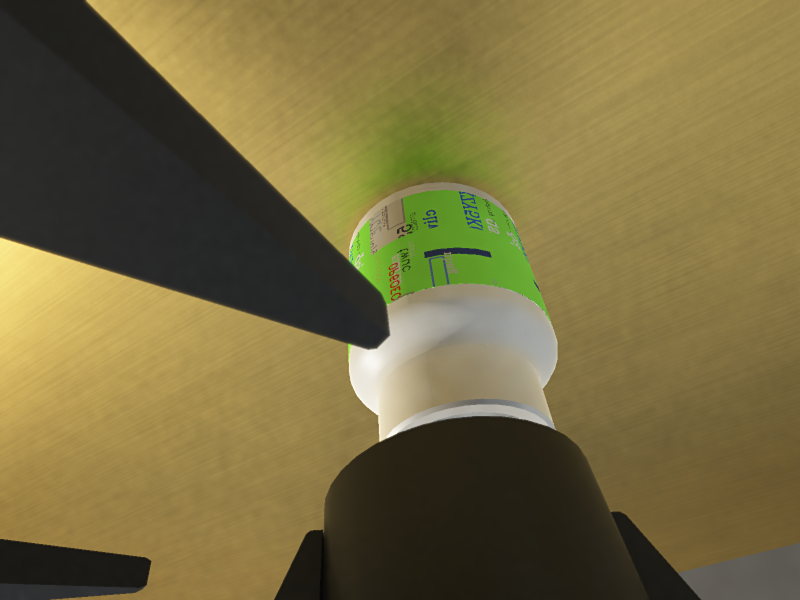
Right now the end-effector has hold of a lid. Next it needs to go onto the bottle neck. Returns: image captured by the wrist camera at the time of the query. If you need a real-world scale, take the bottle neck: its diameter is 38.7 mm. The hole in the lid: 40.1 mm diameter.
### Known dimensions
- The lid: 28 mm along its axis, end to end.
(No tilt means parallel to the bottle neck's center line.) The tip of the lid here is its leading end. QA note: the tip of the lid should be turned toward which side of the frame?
Right

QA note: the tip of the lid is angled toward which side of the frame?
Left

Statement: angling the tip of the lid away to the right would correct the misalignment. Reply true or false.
true

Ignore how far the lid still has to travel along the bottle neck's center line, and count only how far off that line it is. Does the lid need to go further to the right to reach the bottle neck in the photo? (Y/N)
Y

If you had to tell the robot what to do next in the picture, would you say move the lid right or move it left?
I'd say move it right.

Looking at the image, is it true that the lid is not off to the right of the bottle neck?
Yes

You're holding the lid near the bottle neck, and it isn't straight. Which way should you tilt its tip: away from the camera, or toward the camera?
toward

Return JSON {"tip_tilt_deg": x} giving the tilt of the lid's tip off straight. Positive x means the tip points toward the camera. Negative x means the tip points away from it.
{"tip_tilt_deg": -7}

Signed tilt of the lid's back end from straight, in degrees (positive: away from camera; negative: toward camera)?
-7°

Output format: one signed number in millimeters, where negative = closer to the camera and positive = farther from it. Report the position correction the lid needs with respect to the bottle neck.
19.9

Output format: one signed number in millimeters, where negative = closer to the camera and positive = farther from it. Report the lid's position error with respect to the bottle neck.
-19.9

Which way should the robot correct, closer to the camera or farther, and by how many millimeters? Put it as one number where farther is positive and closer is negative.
+19.9 mm
